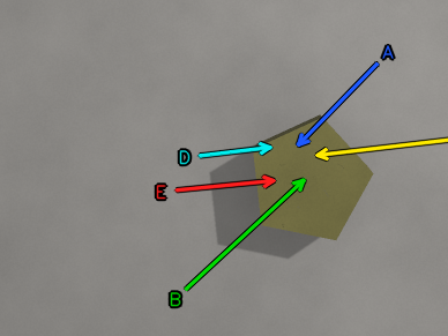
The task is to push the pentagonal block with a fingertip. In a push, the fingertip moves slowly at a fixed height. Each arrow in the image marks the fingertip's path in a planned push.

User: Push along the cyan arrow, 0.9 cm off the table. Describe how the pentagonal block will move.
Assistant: It slides, and turns clockwise by about 15° (seen from above).
